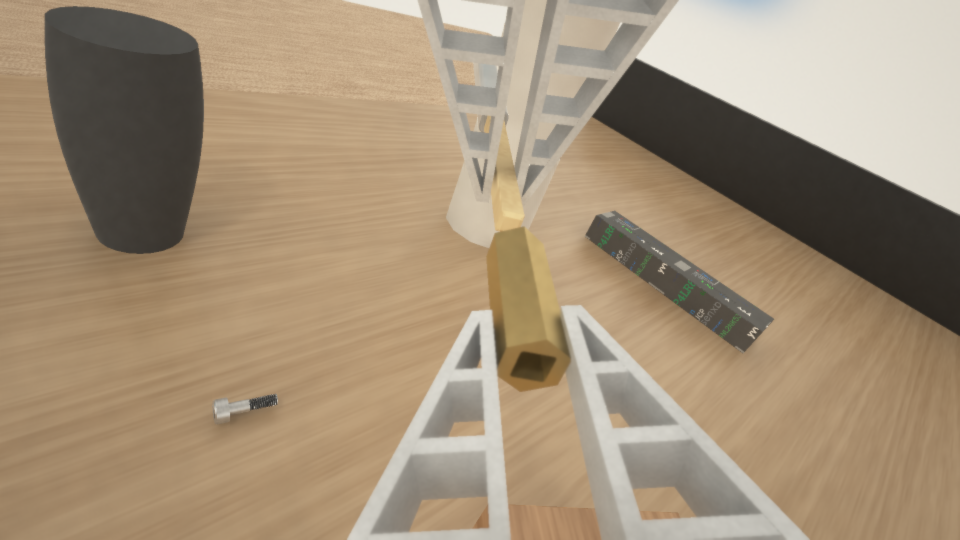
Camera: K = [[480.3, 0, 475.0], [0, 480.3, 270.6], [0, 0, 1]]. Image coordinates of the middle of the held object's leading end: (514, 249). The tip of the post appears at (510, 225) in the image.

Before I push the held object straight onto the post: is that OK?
Yes. It's lined up and straight, so slide it straight on.
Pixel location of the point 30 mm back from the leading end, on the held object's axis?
(528, 337)
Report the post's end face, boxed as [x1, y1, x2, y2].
[497, 214, 522, 235]
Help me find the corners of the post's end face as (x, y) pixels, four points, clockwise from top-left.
(503, 214), (522, 218), (516, 235), (497, 231)
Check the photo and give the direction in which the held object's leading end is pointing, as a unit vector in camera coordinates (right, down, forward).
[-0.02, -0.59, 0.81]
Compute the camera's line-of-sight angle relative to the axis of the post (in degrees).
31.5°
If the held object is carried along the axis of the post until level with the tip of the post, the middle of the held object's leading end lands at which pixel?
(510, 225)
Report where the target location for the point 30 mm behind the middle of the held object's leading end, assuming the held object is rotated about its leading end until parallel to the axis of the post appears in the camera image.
(528, 338)
